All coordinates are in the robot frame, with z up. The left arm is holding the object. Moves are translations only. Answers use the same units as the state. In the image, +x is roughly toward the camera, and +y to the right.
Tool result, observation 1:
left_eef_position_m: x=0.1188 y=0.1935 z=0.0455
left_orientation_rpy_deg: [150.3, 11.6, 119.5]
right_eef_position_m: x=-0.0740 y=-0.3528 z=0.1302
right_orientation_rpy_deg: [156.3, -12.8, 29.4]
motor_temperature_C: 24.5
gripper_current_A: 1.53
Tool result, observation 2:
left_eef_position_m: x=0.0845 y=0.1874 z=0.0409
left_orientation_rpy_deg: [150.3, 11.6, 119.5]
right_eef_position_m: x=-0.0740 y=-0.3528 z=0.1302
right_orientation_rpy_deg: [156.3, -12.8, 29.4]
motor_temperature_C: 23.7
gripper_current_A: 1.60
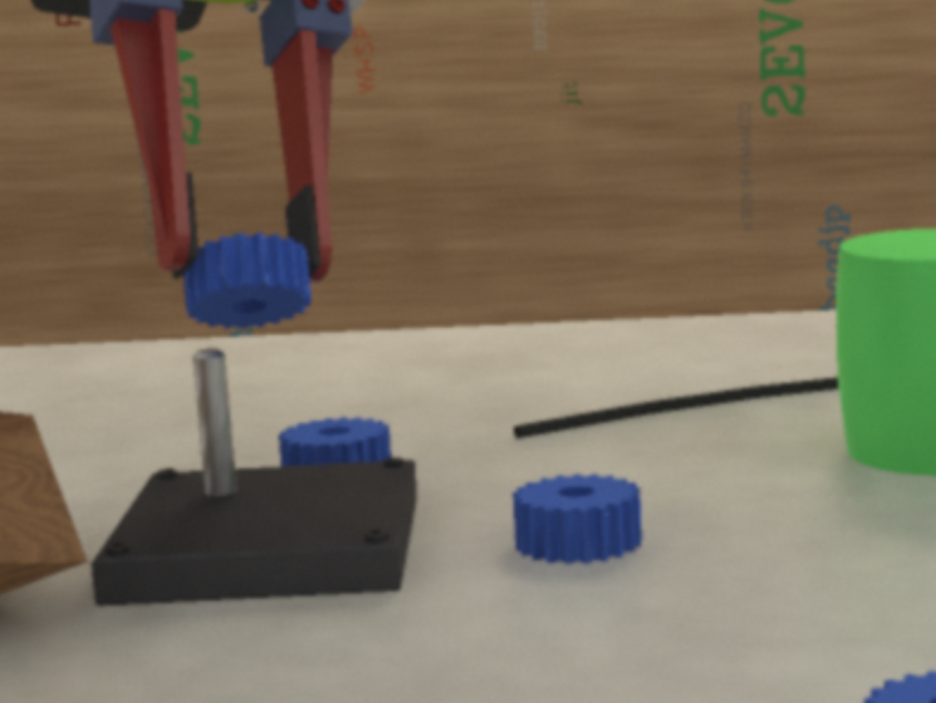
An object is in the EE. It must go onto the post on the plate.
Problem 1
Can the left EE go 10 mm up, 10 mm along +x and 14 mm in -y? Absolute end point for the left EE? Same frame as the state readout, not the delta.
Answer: x=0.0945 y=0.1734 z=0.0509
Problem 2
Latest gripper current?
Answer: 1.60 A
